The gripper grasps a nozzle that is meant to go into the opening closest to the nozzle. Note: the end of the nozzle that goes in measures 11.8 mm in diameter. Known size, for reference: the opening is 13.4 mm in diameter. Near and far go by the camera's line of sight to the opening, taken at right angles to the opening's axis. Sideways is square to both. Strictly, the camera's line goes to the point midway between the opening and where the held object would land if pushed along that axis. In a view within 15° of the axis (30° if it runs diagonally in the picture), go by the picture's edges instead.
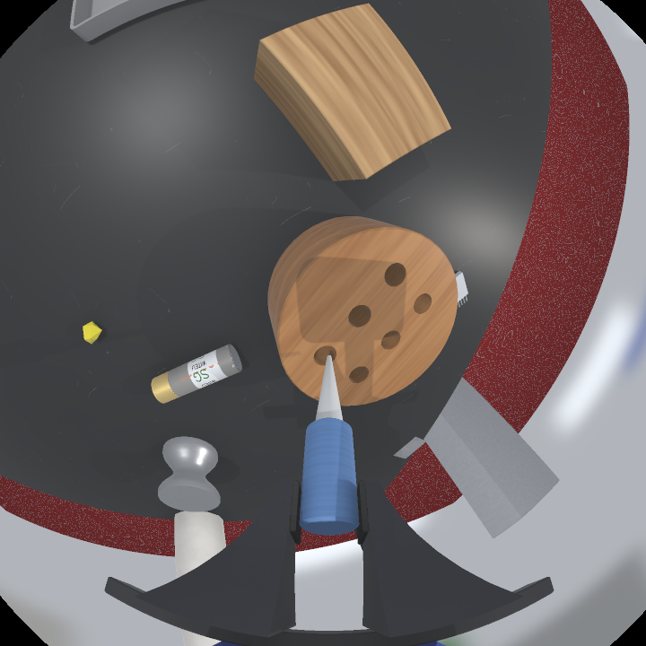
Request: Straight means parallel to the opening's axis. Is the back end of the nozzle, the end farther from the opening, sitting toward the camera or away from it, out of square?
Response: Toward the camera
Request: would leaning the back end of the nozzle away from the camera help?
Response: yes
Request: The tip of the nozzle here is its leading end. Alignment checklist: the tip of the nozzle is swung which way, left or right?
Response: right
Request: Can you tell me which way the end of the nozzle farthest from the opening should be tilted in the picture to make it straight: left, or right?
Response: Right
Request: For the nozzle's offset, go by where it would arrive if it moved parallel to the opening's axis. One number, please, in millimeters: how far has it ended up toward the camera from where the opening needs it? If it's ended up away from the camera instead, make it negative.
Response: +4 mm
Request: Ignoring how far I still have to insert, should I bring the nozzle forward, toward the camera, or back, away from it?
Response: I should bring it back.
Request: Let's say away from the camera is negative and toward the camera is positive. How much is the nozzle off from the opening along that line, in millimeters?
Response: +4 mm
